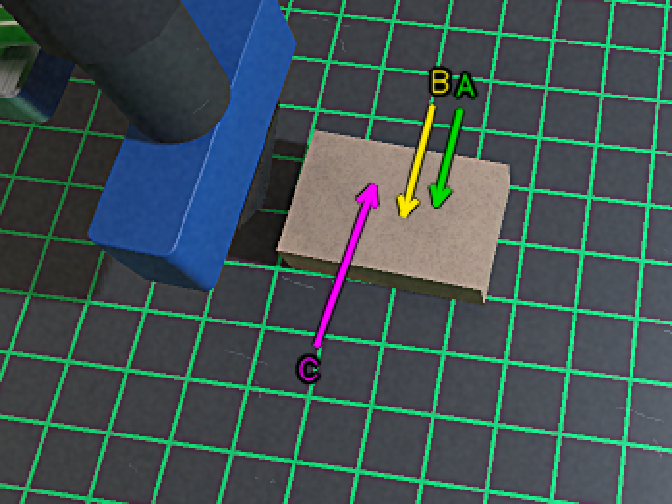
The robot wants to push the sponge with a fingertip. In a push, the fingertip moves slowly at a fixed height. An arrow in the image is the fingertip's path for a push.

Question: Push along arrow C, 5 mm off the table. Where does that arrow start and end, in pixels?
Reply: From [316, 344] to [372, 187]

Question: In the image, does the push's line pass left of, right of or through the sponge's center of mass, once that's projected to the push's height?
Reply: Left of it

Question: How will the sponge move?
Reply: It slides, and turns clockwise by about 40° (seen from above).
